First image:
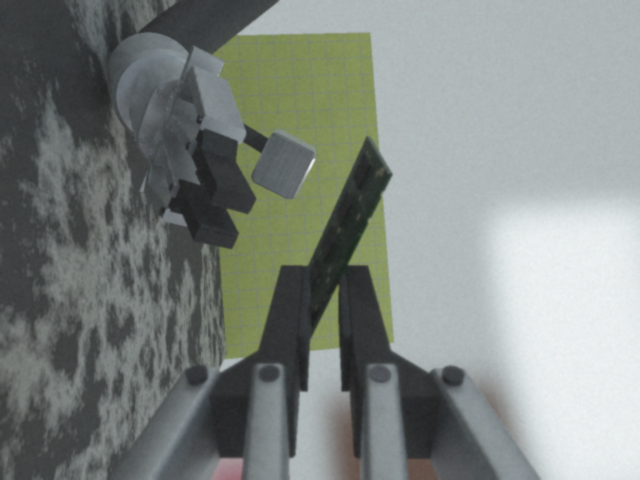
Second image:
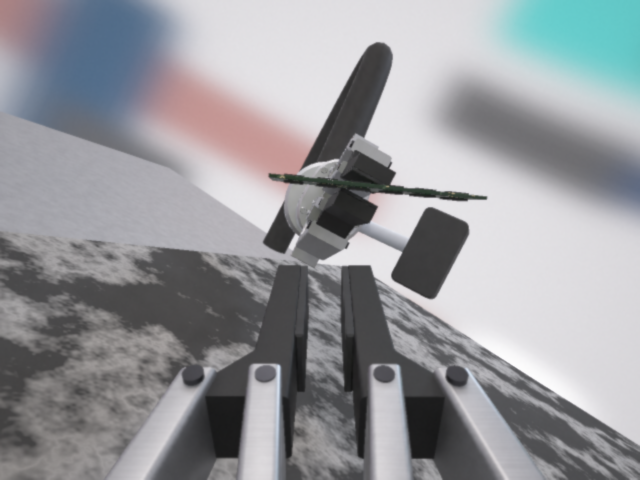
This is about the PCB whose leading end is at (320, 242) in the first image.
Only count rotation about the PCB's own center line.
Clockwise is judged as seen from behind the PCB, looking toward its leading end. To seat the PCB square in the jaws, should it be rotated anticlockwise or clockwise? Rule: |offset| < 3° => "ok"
Anticlockwise
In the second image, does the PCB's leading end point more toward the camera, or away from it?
Toward
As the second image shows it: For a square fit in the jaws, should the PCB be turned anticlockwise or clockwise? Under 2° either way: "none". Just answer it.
Clockwise
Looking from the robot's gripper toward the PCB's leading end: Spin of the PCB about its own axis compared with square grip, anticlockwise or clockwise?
Clockwise
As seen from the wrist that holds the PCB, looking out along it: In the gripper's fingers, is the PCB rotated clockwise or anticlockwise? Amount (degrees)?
Clockwise, 22°
